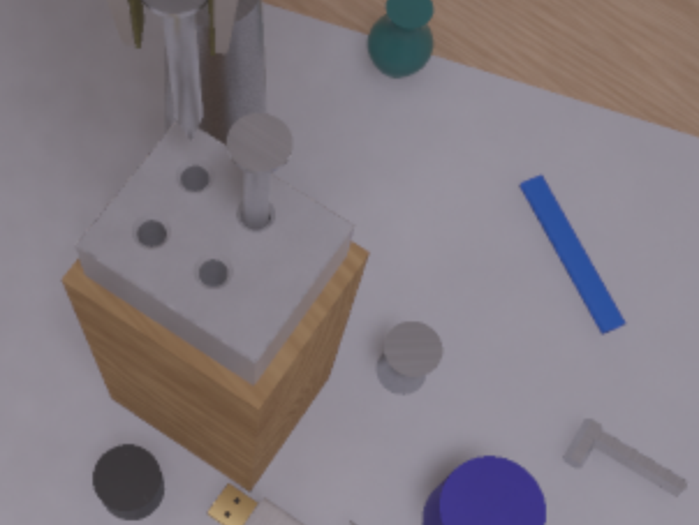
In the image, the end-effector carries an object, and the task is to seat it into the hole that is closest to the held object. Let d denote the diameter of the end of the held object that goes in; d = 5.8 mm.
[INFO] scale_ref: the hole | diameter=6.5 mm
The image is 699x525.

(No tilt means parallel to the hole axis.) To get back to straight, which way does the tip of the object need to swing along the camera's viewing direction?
Away from the camera

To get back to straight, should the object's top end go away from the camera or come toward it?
Toward

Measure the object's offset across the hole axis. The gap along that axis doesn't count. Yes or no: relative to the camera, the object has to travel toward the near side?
Yes
